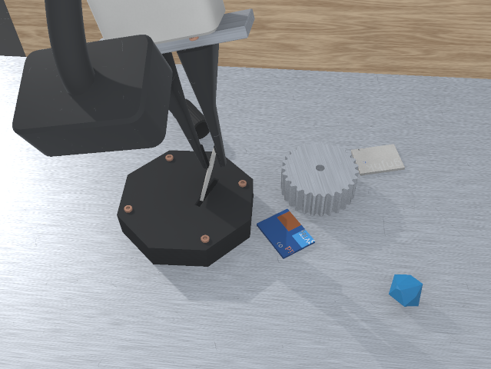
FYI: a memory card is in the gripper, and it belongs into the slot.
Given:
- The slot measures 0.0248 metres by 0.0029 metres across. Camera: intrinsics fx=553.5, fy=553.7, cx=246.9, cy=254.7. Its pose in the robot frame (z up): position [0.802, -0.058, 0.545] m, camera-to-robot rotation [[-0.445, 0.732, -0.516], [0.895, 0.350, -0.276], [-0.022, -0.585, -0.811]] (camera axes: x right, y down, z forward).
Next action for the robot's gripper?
Swing the memory card's tail end 15° to the left and 4° away from the viewer, pivoting on its bottom. Twist it 19° clockwise, as seen from its tail end. Move the memory card 1.2 mm to the right and 2.5 mm toward the viewer. Then slide it straight in.

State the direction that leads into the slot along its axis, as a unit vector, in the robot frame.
[0.00, 0.00, -1.00]

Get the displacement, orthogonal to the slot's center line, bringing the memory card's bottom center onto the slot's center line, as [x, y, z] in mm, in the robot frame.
[1.4, 2.4, 0.0]

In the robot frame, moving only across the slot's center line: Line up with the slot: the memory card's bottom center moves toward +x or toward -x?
+x
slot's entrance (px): [207, 192]
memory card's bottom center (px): [204, 187]
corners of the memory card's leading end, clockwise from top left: [206, 173], [209, 174], [203, 201], [199, 200]
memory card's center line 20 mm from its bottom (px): [210, 166]
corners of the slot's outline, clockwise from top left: [214, 178], [218, 180], [199, 206], [195, 204]
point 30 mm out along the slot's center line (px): [203, 158]
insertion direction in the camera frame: [0.02, 0.58, 0.81]
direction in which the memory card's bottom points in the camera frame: [-0.25, 0.55, 0.80]
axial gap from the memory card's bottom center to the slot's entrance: 2.2 mm
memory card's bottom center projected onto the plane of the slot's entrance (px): [204, 189]
